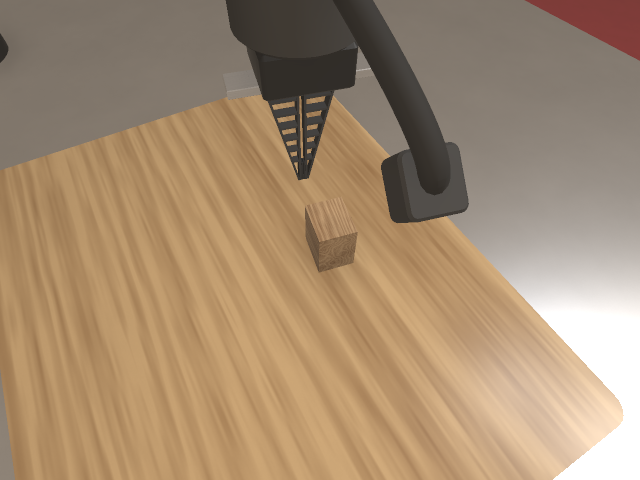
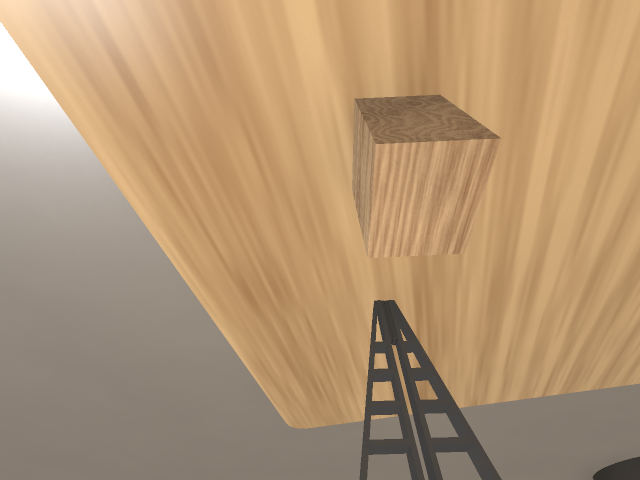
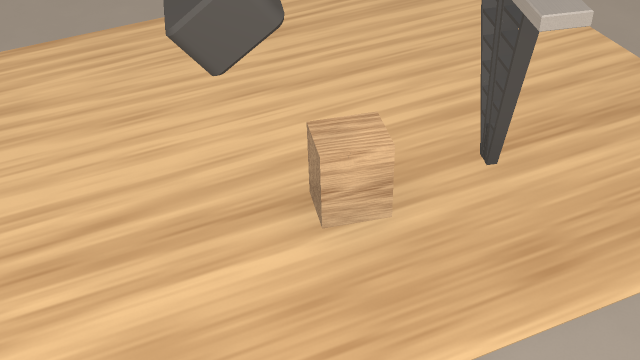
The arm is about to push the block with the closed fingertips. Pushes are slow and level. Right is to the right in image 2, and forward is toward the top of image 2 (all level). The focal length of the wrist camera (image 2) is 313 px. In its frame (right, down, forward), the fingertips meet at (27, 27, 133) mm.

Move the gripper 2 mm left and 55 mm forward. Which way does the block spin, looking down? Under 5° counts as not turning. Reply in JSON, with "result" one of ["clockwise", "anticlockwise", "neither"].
{"result": "neither"}

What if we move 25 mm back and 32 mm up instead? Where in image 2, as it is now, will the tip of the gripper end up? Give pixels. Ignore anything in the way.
(391, 410)

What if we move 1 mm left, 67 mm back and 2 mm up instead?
(367, 388)

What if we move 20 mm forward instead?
(389, 270)

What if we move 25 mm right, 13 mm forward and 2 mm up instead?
(450, 283)
